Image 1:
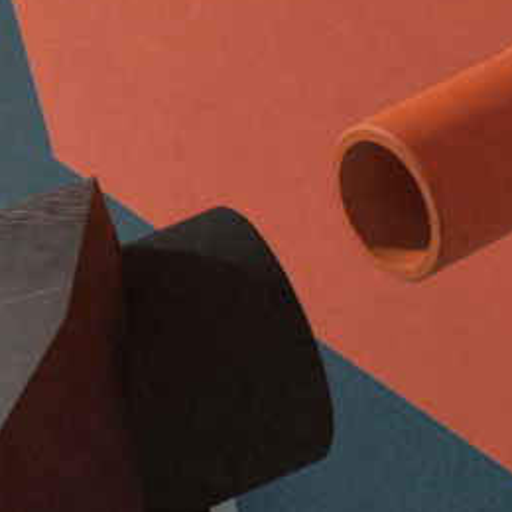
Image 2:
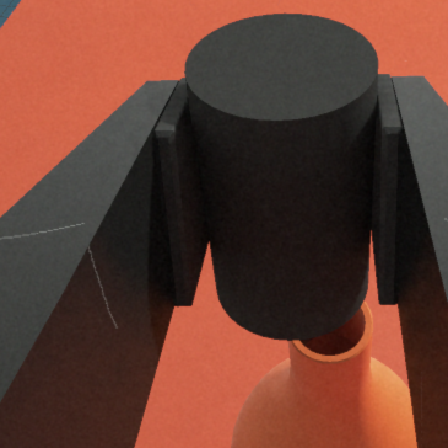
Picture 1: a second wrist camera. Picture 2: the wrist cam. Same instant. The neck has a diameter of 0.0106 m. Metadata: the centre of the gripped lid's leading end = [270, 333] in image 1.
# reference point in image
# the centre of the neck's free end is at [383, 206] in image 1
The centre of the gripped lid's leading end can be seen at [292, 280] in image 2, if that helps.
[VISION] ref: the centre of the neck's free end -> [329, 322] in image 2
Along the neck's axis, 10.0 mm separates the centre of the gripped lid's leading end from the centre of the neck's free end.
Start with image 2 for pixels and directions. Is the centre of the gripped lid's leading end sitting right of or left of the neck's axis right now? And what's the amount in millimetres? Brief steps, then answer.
Leading end at [292, 280], neck at [329, 322]
Gap along the axis ≈ 10.0 mm
Pushed straight on, it lands at [296, 322]
Its miss has a component of 33.6 px left
Scale that way ≈ 8.25 px/mm
Offset = 33.6 / 8.25 = 4.1 mm
Final answer: 4.1 mm left

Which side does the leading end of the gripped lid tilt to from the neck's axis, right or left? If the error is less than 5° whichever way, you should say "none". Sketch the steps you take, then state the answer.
Leading end at [292, 280]
20 mm back along its center line: [285, 138]
If it were straight, that would be at [282, 169]
The difference has a component of 3.5 px right
At about 10.78 px/mm, that's 3.5 / 10.78 = 0.3 mm
Its back end leans asin(0.3 / 20) = 1° that way, so its leading end points left
Final answer: none

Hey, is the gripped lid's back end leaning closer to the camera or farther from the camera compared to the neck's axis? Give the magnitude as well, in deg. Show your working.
If it were straight, the gripped lid would be seen about 30° from end-on
It's seen about 42° from end-on
Its back end leans 42 - 30 = 12° farther from the camera, so its leading end points closer to the camera
Final answer: 12° farther
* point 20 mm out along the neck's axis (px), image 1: [114, 344]
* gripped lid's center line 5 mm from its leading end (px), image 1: [196, 363]
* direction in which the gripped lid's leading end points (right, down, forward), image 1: [0.92, -0.39, 0.08]
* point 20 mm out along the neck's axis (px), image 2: [328, 230]
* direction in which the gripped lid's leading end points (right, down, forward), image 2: [0.02, 0.75, 0.66]
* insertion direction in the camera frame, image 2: [0.03, 0.60, 0.80]
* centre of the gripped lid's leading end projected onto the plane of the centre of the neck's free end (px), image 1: [397, 265]

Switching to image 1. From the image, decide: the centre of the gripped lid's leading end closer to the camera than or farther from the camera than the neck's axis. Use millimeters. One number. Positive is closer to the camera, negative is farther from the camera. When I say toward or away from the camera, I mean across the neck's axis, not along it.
-1.6
